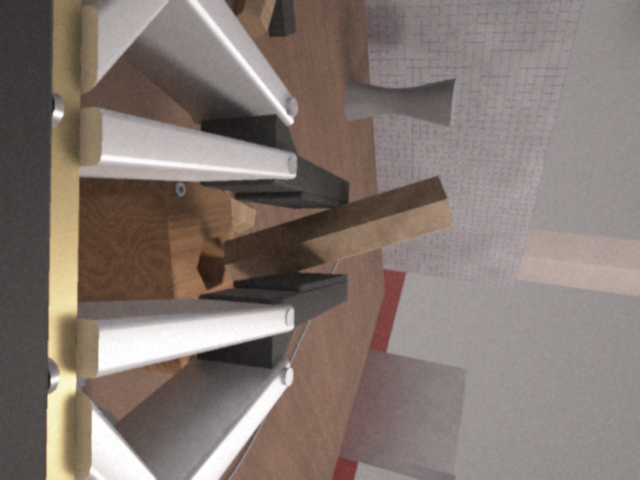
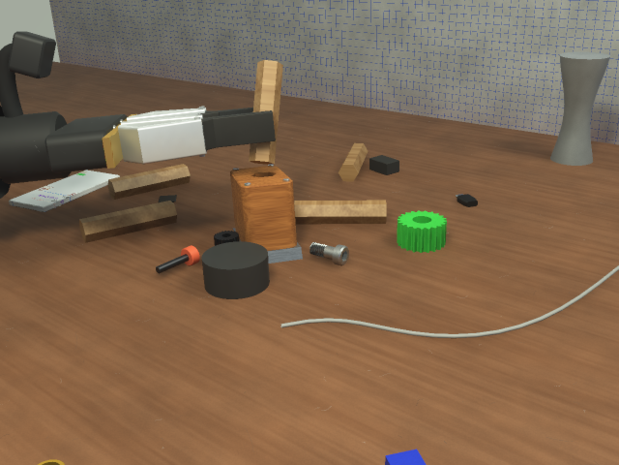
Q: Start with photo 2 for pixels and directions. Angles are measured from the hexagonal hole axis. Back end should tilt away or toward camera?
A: toward
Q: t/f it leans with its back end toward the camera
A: false
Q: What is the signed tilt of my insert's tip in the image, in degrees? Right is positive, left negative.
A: -10°
